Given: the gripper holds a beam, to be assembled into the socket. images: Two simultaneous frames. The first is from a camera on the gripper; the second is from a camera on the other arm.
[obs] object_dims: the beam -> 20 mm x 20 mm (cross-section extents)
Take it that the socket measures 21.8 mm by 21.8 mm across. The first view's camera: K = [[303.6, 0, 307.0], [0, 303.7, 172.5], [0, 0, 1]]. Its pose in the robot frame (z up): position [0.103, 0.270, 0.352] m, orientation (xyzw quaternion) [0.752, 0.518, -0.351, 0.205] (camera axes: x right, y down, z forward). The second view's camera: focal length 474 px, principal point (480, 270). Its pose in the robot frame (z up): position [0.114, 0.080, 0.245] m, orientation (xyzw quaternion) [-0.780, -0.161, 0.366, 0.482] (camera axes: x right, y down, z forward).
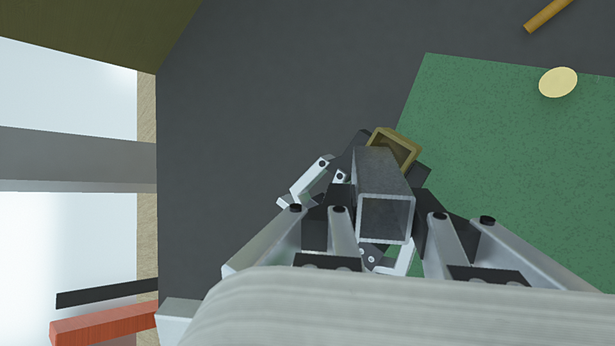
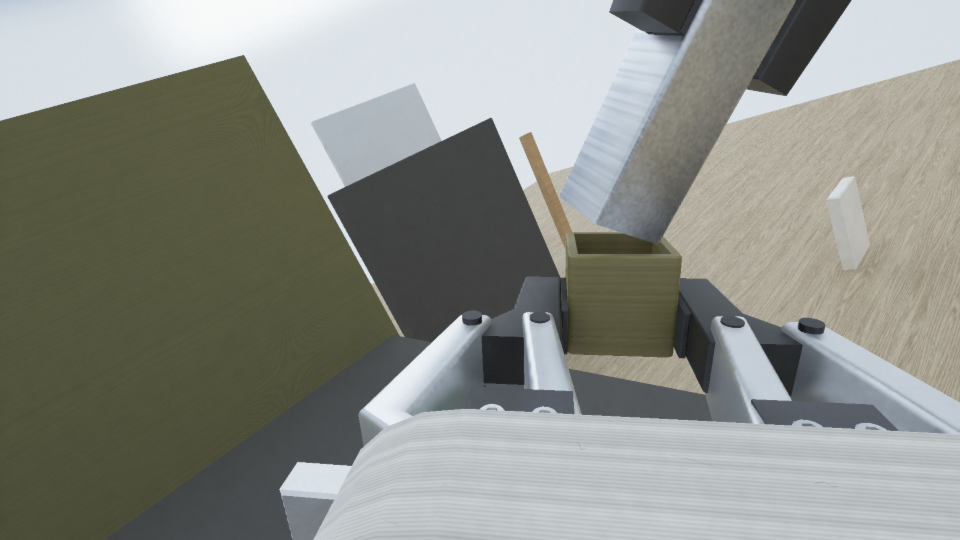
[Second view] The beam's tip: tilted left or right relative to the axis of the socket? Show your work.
Tip at (607, 219)
30 mm back along its center line: (668, 99)
If it were straight, that would be at (612, 89)
The difference has a component of 56.8 px right
At about 4.65 px/mm, that's 56.8 / 4.65 = 12.2 mm
Its rear end leans asin(12.2 / 30) = 24° that way, so its tip points left
Final answer: Left

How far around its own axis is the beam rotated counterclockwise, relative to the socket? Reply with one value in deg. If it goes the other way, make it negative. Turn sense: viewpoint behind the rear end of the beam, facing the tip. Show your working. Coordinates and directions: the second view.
Across its tip, its midline runs from (574, 208) to (637, 229)
Matched to the socket, that would run from (569, 203) to (644, 235)
So it's rolled about 25° counterclockwise
Final answer: 25

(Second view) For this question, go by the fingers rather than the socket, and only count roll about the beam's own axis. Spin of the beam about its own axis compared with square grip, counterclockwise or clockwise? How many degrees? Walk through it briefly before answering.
Across its tip, its midline runs from (574, 208) to (637, 229)
Square in the fingers, that would run from (574, 208) to (637, 229)
So it's rolled about 0°
Final answer: 0°

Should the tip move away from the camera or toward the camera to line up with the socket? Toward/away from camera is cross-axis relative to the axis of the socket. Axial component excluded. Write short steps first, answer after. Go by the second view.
The second view: tip at (607, 219), socket at (618, 242)
The first view: tip at (370, 163), socket at (384, 157)
Let g be the gap along the axis, d the offset away from the second view's camera, and s the offset to the right in the second view
s ≈ -3.0 mm
In the second view it looks 5.7 mm out along the axis: 0.97 g + 0.24 d = 5.7
In the first view it looks 8.4 mm out along the axis: 0.24 g - 0.81 d - 0.53 s = 8.4
Solving: g = 7.4 mm, d = -6.2 mm
Final answer: Away

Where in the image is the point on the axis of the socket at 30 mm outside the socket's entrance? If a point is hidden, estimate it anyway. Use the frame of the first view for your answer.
(369, 162)

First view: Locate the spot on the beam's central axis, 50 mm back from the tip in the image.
(379, 201)

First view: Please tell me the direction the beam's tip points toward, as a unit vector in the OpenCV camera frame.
[0.11, -0.34, 0.93]

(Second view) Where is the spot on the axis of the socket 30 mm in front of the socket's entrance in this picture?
(624, 123)

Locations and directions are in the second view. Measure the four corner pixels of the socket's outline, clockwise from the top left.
(573, 233), (653, 233), (671, 254), (577, 253)

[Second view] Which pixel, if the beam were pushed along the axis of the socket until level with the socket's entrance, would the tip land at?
(605, 248)

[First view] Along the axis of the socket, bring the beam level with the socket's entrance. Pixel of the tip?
(373, 162)
